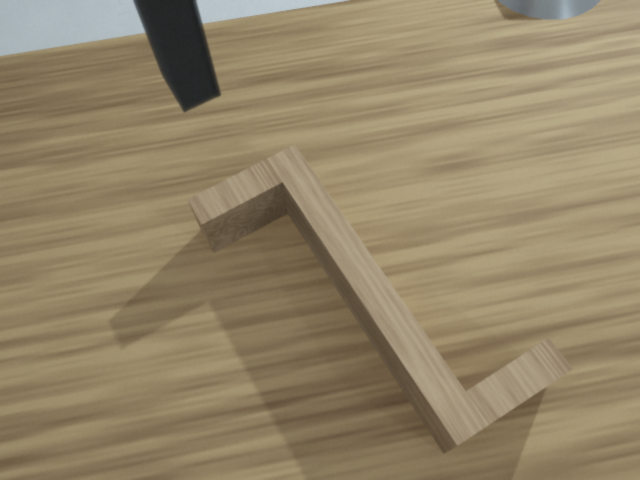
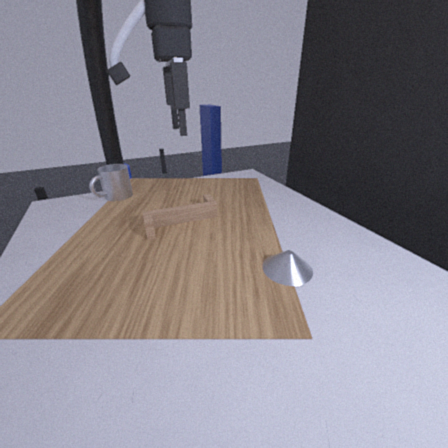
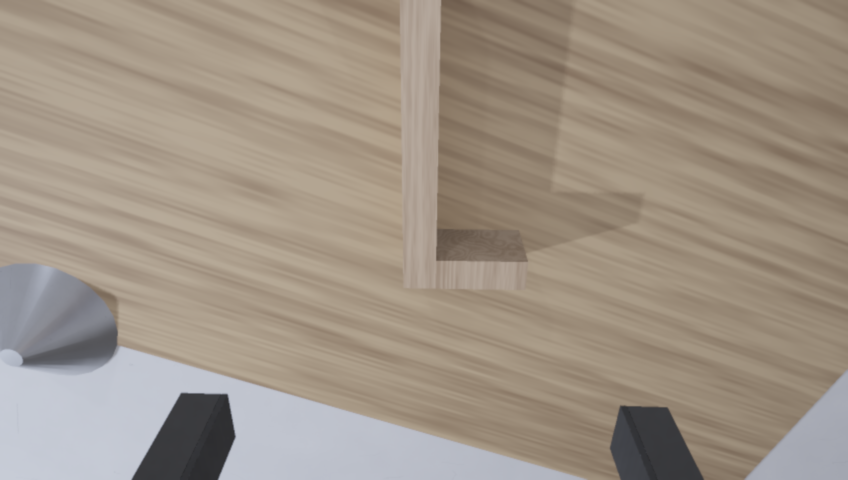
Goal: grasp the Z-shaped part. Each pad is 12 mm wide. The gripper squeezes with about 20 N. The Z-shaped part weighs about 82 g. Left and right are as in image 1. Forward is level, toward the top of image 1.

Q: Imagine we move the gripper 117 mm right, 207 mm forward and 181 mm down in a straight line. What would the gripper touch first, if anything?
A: The steel cone
